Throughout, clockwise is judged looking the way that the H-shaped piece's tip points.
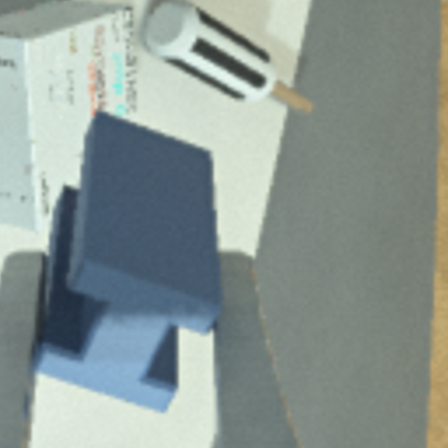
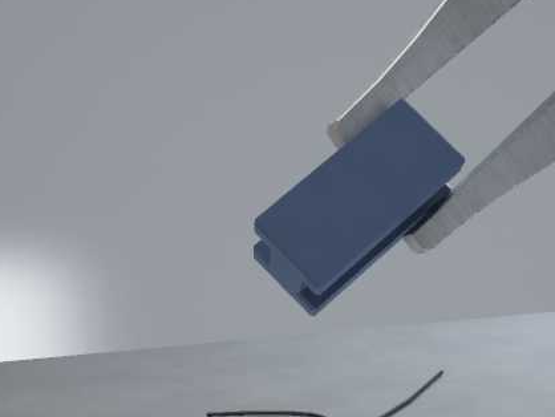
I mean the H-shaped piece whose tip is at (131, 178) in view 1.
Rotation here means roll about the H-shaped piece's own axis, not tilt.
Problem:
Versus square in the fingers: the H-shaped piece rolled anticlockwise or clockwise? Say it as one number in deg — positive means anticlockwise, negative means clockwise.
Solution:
-23

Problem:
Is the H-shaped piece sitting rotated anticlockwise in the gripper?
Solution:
no
